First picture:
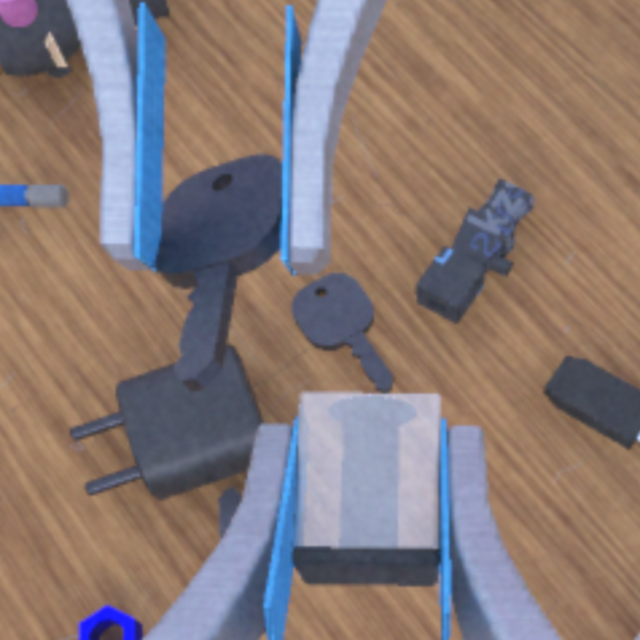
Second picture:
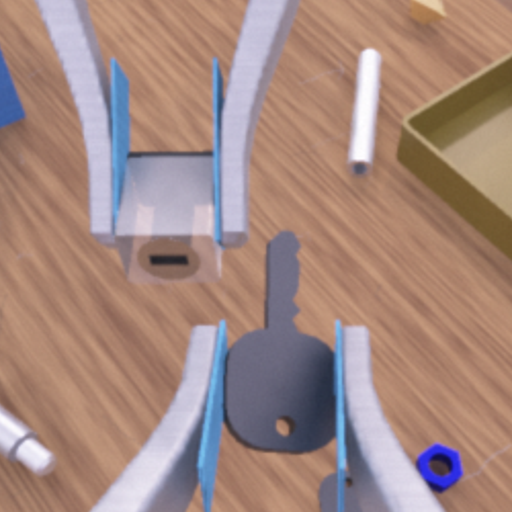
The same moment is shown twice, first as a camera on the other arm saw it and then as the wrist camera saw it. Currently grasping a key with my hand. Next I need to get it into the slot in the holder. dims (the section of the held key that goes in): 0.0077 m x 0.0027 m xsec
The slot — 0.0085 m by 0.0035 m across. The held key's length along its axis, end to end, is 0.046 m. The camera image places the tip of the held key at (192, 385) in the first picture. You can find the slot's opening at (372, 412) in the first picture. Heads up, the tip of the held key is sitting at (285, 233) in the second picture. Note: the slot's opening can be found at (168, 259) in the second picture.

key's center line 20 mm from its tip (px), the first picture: (210, 284)
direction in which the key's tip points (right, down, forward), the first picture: [-0.03, 0.85, -0.53]
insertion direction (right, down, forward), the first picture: [-0.01, 0.96, -0.28]
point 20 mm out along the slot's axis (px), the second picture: (160, 334)
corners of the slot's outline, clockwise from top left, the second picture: (148, 254), (187, 254), (189, 265), (151, 265)
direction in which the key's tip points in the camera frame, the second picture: [0.00, -0.97, 0.25]
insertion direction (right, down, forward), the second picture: [-0.01, -0.86, 0.50]
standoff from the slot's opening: 0.6 mm
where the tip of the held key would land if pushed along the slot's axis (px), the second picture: (285, 231)
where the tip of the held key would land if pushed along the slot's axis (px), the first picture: (192, 389)

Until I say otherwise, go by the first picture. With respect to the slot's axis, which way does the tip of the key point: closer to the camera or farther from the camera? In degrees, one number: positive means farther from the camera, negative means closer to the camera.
-15

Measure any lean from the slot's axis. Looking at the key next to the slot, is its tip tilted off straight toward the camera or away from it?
Its tip is tilted off toward the camera.

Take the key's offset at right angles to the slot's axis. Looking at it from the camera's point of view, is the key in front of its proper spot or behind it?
front

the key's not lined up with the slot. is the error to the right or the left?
to the left

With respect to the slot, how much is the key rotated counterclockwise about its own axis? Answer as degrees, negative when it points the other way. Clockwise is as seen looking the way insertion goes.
-21

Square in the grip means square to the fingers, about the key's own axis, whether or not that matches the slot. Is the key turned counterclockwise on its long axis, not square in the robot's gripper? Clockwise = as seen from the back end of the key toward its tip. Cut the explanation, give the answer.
no

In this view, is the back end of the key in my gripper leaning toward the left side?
No

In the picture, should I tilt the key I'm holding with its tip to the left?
No

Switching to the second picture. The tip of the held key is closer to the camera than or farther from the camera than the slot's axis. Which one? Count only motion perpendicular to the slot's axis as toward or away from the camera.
closer

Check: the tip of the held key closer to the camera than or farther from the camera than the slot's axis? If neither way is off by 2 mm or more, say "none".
closer
